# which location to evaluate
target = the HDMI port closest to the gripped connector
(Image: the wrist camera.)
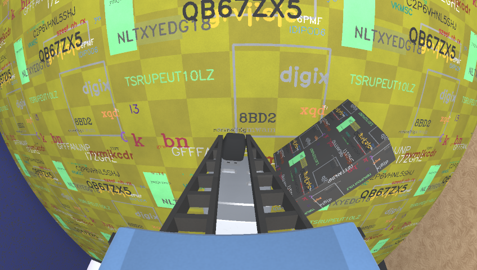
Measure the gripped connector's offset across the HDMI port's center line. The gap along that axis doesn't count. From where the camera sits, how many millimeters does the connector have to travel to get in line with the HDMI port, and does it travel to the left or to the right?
3 mm, to the left
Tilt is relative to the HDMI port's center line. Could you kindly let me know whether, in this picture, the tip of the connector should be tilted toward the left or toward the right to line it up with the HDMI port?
The tip should be tilted toward the right.
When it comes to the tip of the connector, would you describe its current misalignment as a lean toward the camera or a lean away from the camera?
Away
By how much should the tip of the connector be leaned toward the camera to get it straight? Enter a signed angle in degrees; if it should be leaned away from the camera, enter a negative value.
11°
